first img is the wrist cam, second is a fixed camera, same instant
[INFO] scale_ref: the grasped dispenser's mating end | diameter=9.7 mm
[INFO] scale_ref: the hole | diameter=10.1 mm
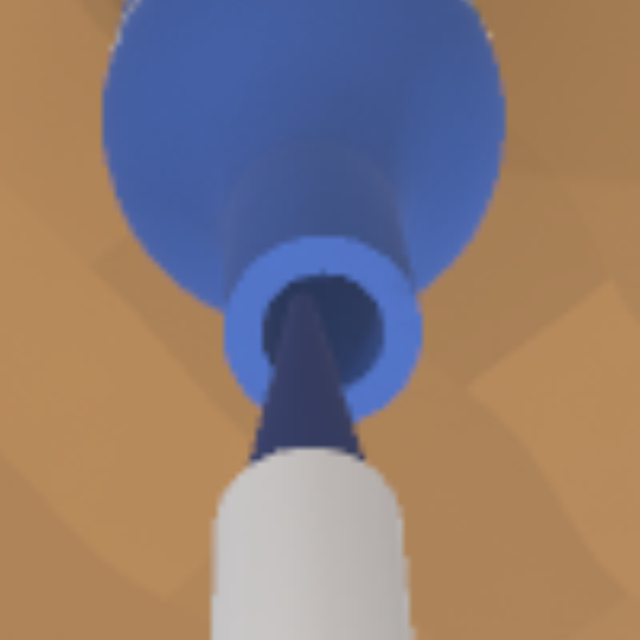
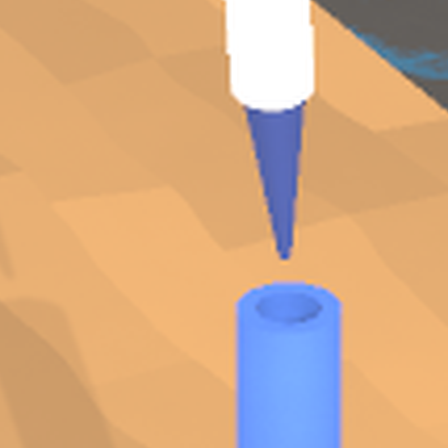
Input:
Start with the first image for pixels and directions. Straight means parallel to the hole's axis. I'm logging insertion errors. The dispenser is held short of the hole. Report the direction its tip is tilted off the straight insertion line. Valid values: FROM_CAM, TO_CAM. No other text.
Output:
TO_CAM

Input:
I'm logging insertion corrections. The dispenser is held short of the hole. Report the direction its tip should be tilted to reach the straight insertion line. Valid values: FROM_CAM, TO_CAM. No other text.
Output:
FROM_CAM

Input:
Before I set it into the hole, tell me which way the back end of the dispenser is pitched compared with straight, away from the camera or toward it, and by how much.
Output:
Away from the camera by 9.5°

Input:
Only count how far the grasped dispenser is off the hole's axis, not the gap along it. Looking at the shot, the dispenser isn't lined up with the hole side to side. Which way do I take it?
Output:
Right

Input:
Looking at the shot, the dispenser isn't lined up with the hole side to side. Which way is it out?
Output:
Left

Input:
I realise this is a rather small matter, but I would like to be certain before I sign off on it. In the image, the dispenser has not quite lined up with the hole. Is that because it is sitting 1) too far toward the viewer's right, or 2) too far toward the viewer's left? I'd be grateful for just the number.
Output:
2

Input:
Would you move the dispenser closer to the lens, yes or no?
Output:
No

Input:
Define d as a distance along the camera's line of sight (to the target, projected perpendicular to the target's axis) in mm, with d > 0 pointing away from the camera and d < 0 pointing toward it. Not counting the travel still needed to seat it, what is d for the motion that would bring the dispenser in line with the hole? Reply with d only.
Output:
4.7
